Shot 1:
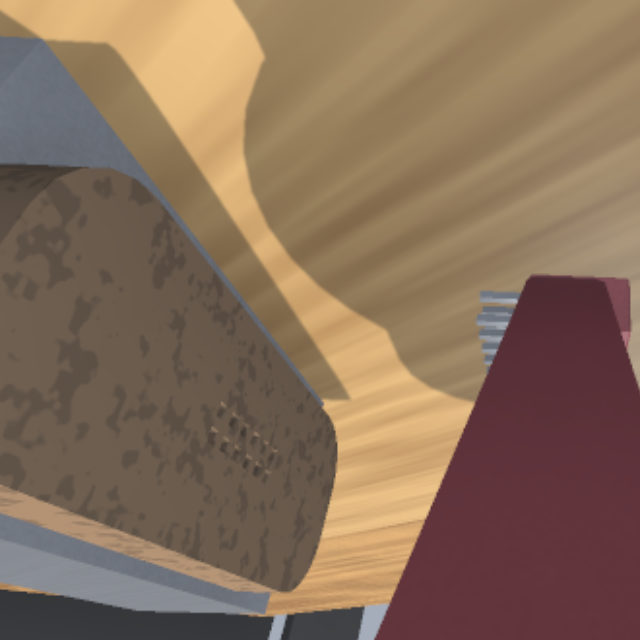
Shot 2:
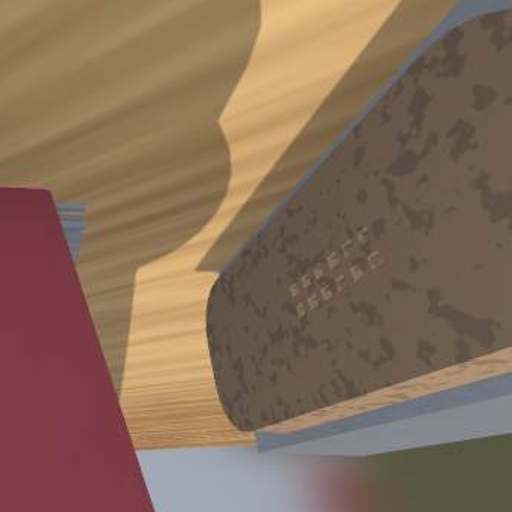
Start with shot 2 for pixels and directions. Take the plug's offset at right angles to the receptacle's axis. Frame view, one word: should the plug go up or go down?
down
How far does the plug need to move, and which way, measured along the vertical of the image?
3.9 mm toward the bottom
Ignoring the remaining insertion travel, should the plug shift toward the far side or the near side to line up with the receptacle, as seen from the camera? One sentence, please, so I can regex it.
It should shift toward the near side.
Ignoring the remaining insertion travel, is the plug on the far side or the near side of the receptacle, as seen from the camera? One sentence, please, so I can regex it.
It is on the far side.
